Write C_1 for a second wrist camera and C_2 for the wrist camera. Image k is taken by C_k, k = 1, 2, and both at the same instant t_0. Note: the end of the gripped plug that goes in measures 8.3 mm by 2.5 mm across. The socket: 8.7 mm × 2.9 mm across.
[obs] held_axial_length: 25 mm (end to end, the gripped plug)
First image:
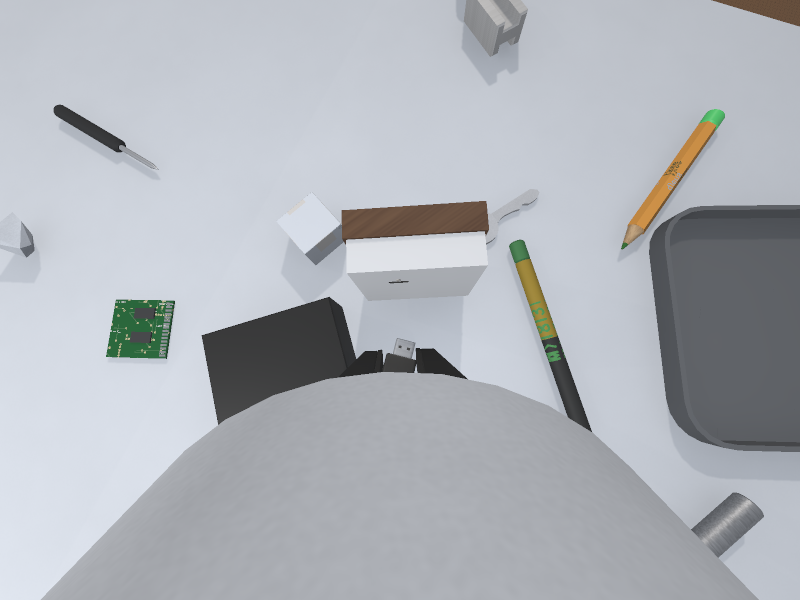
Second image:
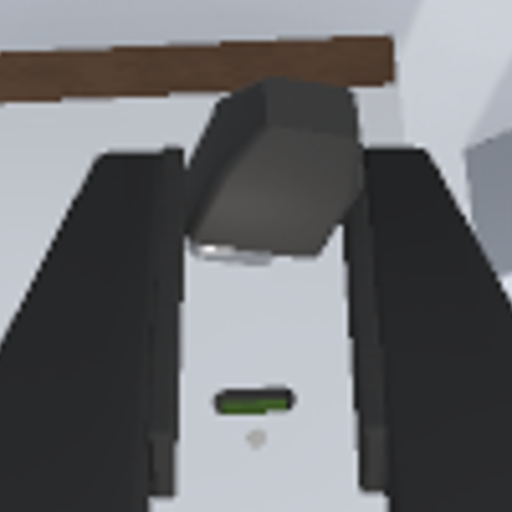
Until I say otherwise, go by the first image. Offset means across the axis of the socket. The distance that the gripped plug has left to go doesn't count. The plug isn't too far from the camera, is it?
Yes, it is.

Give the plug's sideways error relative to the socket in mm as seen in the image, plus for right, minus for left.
+2 mm

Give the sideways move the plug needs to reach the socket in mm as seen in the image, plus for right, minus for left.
-2 mm

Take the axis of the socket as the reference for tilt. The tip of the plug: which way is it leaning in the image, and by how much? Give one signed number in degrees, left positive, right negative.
-17°
